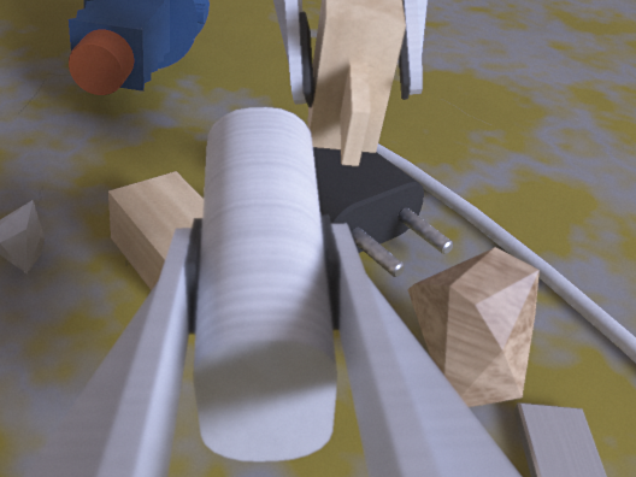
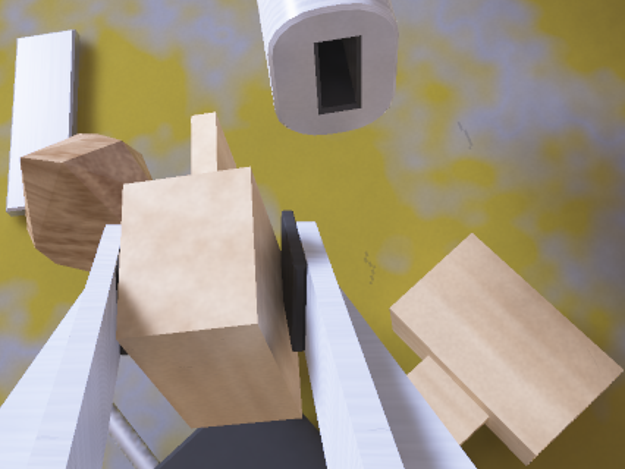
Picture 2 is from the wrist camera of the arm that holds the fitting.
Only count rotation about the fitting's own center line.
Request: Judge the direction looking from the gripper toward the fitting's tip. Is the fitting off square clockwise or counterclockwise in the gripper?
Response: counterclockwise

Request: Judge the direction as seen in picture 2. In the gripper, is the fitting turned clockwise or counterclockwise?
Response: counterclockwise

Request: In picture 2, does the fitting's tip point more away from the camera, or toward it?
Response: away
